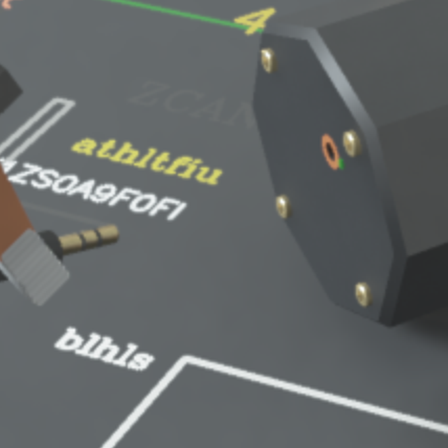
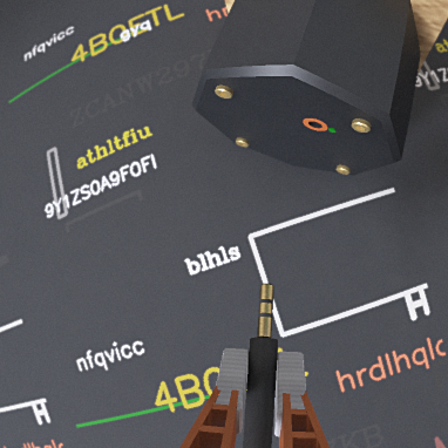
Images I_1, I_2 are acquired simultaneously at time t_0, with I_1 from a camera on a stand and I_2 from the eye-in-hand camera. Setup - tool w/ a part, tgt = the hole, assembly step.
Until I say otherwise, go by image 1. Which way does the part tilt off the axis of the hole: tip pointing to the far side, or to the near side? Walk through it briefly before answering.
If it were straight, the part would be seen about 76° from end-on
It's seen about 54° from end-on
Its back end leans 76 - 54 = 22° to the near side, so its tip points to the far side
=> far side
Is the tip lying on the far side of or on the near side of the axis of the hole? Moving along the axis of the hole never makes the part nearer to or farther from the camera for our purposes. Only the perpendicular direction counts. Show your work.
Image 1: tip at (114, 233), hole at (330, 151)
Image 2: tip at (267, 284), hole at (315, 124)
Let g be the gap along the axis, d the offset away from image 1's camera, and s the offset downward in image 1
s ≈ 1.6 mm
In image 1 it looks 41.8 mm out along the axis: 0.94 g + 0.34 d = 41.8
In image 2 it looks 0.1 mm across the axis (right is positive): -0.77 d + 0.64 s = 0.1
Solving: g = 44.0 mm, d = 1.2 mm
=> far side
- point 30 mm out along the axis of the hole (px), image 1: (185, 200)
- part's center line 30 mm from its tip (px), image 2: (260, 404)
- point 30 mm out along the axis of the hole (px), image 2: (283, 230)
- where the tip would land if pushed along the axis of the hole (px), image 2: (314, 127)
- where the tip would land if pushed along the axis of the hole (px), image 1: (331, 160)
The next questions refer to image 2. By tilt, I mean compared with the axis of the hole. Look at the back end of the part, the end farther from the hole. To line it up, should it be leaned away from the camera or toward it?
Away
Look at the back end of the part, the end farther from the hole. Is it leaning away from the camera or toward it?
Toward it
